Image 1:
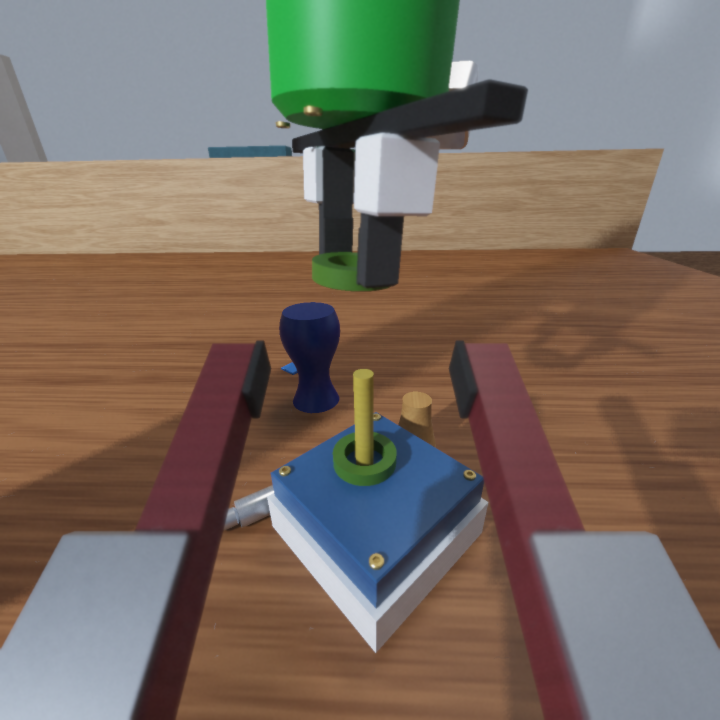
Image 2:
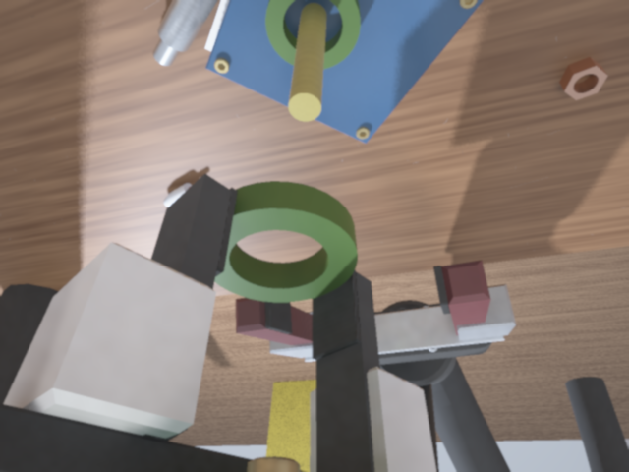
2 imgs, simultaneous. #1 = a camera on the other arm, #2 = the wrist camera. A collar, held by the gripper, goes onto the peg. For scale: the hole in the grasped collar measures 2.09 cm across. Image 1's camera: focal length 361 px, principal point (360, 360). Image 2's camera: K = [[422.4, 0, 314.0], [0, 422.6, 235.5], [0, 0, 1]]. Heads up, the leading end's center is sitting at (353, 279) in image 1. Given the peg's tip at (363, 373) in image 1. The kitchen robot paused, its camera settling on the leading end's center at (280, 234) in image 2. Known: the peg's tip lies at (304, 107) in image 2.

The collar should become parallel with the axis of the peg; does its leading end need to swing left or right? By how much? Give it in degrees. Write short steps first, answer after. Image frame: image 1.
Leading end at (353, 279)
10 mm back along its center line: (355, 254)
If it were straight, that would be at (353, 254)
The difference has a component of 1.9 px right
At about 2.59 px/mm, that's 1.9 / 2.59 = 0.7 mm
Its rear end leans asin(0.7 / 10) = 4° that way, so its leading end points left
=> 4° right

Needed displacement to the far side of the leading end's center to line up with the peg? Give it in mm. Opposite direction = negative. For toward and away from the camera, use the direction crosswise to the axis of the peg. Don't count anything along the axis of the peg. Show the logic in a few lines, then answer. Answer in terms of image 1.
Image 1: leading end at (353, 279), peg at (363, 373)
Image 2: leading end at (280, 234), peg at (304, 107)
Let g be the gap along the axis, d the offset away from image 1's camera, and s the offset to the right in image 1
s ≈ -3.3 mm
In image 1 it looks 37.7 mm out along the axis: 0.87 g + 0.5 d + 0.01 s = 37.7
In image 2 it looks 27.4 mm out along the axis: 0.58 g - 0.73 d - 0.35 s = 27.4
Solving: g = 44.0 mm, d = -1.0 mm
=> 1.0

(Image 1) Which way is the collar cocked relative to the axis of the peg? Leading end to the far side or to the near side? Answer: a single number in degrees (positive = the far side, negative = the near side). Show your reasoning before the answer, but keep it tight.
Leading end at (353, 279)
10 mm back along its center line: (355, 254)
If it were straight, that would be at (353, 254)
The difference has a component of 0.0 px to the far side
At about 0.53 px/mm, that's 0.0 / 0.53 = 0.0 mm
Its rear end leans asin(0.0 / 10) = 0° that way
=> 0

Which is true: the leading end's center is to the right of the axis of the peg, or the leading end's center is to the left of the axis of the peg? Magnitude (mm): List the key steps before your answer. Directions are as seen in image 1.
Leading end at (353, 279), peg at (363, 373)
Gap along the axis ≈ 43.9 mm
Pushed straight on, it lands at (356, 374)
Its miss has a component of 7.2 px left
Scale that way ≈ 2.19 px/mm
Offset = 7.2 / 2.19 = 3.3 mm
=> 3.3 mm left

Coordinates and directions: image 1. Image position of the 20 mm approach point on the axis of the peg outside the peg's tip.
(362, 333)

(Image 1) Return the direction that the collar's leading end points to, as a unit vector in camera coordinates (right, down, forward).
[-0.06, 0.89, 0.46]

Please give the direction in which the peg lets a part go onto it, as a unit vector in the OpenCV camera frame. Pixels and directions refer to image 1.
[0.02, 0.89, 0.47]

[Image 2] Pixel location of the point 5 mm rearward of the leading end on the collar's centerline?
(279, 252)

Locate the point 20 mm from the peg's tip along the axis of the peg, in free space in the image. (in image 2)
(300, 155)

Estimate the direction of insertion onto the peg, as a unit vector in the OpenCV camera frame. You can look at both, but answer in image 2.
[0.05, -0.79, 0.61]

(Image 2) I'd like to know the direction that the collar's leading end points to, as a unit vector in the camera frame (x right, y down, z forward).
[-0.02, -0.77, 0.63]

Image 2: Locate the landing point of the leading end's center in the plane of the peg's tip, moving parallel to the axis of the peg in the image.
(295, 112)
